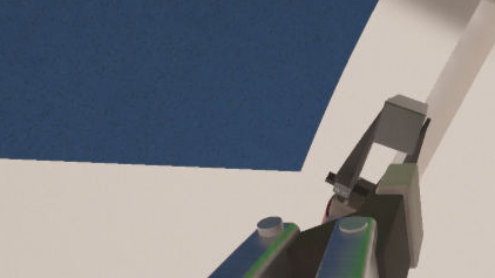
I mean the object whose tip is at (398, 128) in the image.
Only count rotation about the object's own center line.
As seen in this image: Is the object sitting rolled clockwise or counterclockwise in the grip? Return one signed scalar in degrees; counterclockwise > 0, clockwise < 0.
7
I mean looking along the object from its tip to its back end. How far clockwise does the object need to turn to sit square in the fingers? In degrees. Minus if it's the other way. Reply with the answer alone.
7
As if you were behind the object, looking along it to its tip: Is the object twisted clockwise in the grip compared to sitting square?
Yes
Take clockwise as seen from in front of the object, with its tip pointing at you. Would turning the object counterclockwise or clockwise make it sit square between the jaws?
Clockwise
